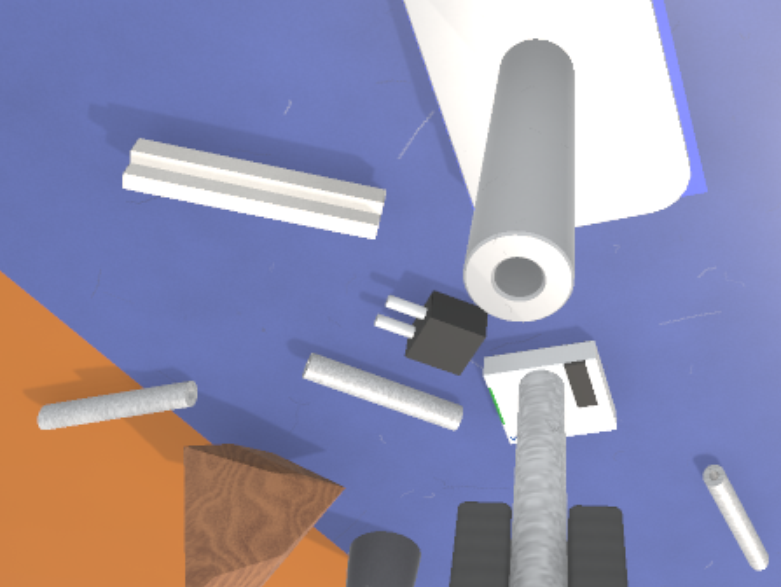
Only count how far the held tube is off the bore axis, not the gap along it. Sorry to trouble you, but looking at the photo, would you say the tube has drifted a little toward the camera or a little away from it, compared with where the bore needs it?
away
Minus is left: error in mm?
4.4 mm
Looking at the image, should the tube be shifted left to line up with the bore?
Yes
